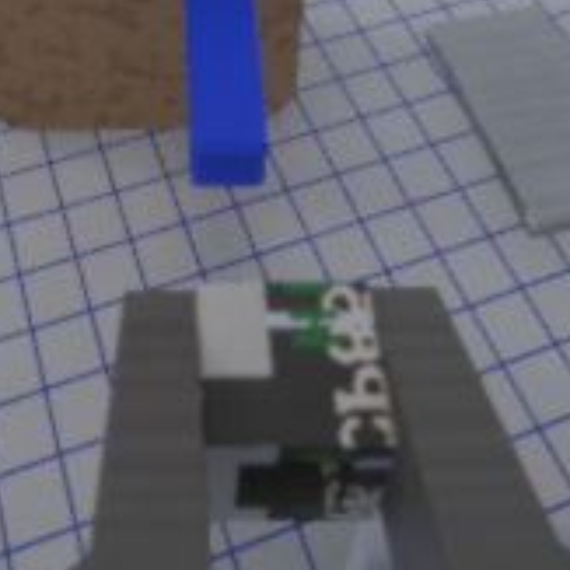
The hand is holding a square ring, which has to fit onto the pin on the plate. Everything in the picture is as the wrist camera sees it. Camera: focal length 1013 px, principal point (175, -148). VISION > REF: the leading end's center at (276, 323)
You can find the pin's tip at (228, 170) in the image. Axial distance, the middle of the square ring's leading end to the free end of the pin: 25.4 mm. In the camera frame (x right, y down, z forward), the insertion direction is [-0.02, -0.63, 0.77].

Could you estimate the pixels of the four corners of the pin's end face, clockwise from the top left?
(199, 154), (258, 152), (256, 186), (199, 187)

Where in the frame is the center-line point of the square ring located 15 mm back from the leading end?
(290, 463)

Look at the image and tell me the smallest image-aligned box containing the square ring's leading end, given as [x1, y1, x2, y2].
[192, 279, 368, 364]

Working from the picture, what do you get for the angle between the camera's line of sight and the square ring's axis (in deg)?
63°

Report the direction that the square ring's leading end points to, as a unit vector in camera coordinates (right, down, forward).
[-0.02, -0.62, 0.79]

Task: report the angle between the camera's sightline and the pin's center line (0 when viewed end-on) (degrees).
57°

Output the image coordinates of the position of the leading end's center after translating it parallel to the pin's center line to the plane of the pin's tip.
(258, 140)

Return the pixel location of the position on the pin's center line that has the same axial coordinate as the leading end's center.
(240, 352)

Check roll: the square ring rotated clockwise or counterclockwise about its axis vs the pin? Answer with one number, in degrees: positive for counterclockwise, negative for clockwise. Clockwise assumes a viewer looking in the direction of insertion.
-2

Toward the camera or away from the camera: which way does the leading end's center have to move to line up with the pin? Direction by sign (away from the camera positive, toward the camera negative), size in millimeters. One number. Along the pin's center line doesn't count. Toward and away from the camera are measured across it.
6.8

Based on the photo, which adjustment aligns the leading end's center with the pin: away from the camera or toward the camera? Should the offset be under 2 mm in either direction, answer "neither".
Away

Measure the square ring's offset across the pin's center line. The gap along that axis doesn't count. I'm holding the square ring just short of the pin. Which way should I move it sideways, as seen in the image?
Left.

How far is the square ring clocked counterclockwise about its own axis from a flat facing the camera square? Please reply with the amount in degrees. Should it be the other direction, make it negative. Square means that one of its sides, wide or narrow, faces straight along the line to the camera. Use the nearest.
-7
